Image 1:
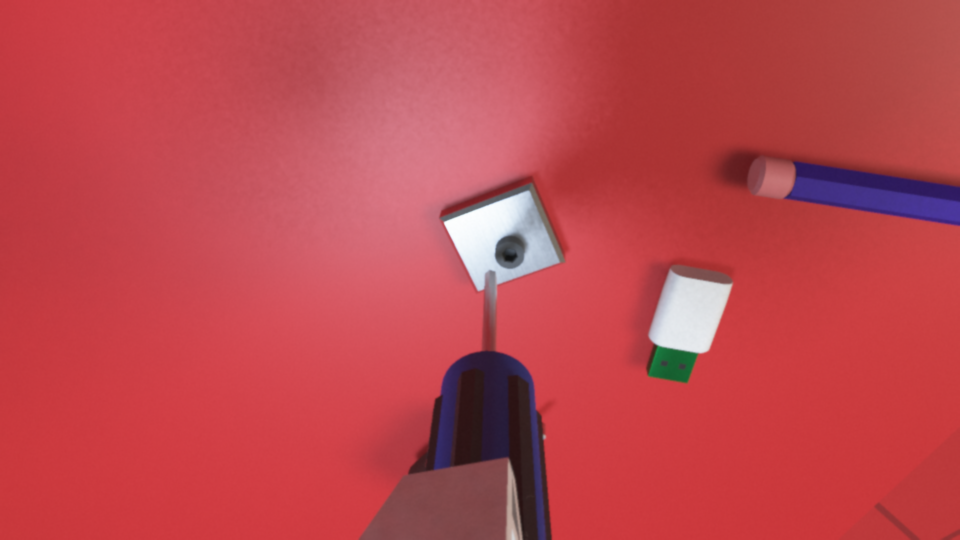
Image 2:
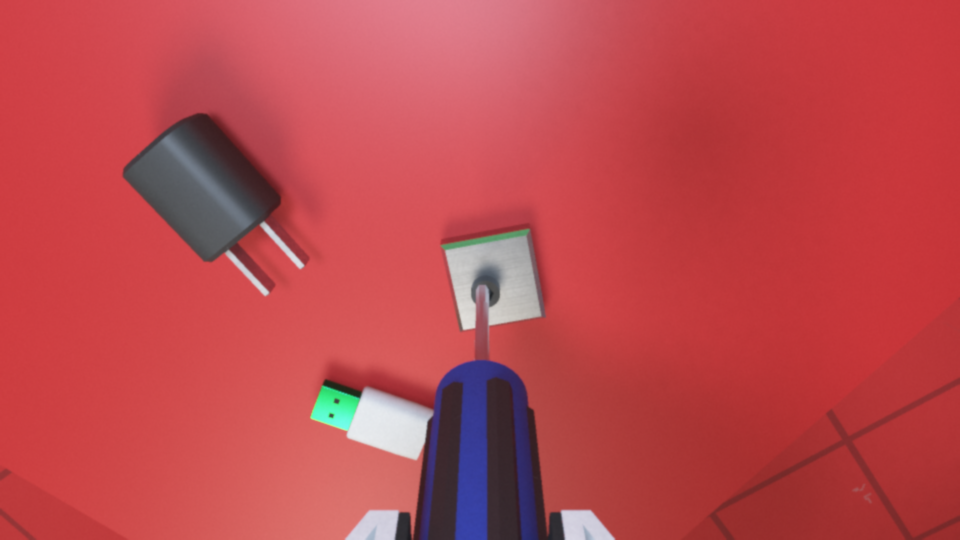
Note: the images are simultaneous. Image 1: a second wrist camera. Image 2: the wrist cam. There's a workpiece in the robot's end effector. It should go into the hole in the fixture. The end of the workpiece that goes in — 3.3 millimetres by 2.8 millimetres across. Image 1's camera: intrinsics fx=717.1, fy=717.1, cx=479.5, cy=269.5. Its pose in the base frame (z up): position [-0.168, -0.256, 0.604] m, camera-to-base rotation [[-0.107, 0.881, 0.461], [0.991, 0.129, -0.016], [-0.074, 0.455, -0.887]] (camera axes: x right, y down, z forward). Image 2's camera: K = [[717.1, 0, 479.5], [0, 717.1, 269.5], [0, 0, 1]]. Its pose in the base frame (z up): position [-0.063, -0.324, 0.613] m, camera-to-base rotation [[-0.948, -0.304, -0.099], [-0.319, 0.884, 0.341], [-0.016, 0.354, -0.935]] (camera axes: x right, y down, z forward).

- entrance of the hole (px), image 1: (509, 255)
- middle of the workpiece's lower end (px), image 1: (490, 274)
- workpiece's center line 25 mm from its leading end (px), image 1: (489, 324)
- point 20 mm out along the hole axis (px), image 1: (506, 292)
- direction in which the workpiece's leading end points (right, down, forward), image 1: [0.02, -0.44, 0.90]
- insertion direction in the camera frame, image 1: [0.07, -0.46, 0.89]
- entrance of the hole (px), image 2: (485, 294)
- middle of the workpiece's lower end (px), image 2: (482, 289)
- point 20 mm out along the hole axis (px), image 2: (484, 326)
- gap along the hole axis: 7.9 mm
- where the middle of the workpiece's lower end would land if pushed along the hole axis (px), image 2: (482, 278)
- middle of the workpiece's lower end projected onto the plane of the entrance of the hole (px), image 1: (492, 261)
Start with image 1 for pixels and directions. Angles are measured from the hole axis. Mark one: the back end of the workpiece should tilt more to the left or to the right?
left
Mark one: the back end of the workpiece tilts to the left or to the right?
right
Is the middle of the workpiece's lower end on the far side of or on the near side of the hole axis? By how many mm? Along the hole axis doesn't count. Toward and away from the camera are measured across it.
2.1 mm to the far side
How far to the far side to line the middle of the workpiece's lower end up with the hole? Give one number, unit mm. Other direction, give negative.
-2.1
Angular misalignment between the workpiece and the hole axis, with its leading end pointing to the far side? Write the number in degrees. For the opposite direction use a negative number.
+1
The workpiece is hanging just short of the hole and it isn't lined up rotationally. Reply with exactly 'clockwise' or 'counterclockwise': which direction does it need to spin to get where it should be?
counterclockwise
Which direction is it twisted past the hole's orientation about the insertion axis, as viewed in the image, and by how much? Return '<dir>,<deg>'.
clockwise,11
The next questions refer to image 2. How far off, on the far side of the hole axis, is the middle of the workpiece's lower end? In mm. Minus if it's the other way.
-4.7
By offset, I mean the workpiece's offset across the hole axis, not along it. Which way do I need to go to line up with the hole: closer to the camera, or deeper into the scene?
Deeper into the scene.
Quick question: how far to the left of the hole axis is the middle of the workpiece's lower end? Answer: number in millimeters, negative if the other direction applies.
+0.9
